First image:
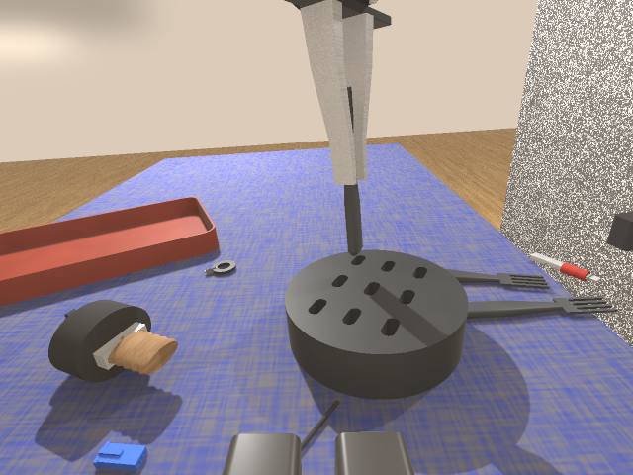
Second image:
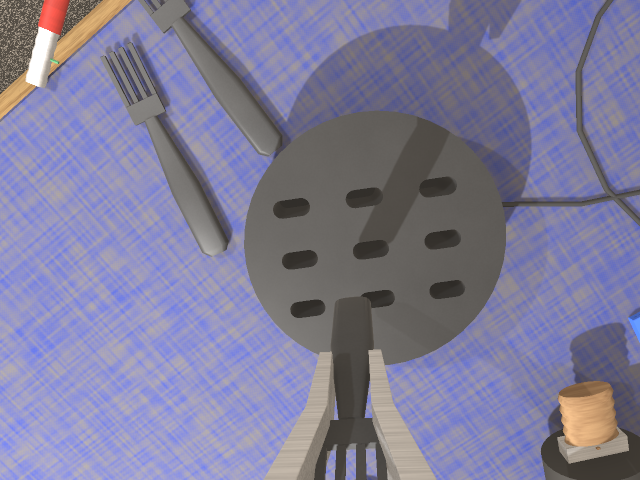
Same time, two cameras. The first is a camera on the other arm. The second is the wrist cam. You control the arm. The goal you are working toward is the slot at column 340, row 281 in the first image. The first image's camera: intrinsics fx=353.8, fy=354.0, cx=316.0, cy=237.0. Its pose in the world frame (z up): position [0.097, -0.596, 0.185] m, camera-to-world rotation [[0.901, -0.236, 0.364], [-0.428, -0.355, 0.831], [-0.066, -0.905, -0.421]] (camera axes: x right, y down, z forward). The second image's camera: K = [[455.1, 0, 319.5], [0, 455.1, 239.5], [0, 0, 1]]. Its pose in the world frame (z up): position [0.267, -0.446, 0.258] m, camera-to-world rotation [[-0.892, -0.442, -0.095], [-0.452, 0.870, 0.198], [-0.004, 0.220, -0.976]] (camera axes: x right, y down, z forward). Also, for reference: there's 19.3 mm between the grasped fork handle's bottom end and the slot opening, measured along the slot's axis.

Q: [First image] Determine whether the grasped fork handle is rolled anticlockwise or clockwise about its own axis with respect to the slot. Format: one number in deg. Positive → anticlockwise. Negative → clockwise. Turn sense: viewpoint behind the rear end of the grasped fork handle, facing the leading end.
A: -1
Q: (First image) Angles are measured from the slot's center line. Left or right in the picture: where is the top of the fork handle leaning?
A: Left
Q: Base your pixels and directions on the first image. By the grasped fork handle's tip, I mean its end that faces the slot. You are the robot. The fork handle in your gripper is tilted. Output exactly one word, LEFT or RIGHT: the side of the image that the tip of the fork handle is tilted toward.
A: RIGHT
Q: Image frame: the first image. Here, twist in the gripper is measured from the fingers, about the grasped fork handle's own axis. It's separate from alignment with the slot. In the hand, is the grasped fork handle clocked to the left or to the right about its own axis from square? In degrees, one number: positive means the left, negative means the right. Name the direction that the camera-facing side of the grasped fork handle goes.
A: -2
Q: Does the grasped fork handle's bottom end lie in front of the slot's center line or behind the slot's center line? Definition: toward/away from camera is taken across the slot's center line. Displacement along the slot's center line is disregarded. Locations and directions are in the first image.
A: Behind
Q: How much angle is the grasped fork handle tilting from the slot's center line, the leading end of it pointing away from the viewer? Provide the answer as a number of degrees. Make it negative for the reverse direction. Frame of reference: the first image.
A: -6
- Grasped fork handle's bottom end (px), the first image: [355, 253]
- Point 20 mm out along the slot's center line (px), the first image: [339, 258]
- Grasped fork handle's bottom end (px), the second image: [352, 301]
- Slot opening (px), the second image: [377, 299]
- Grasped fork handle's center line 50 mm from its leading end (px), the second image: [352, 361]
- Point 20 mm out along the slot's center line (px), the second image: [382, 314]
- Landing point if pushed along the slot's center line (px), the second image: [350, 287]
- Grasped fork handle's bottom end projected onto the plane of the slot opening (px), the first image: [356, 275]
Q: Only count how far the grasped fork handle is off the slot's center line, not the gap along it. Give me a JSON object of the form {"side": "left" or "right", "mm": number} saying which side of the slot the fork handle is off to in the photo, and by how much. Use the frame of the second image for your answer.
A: {"side": "left", "mm": 12}
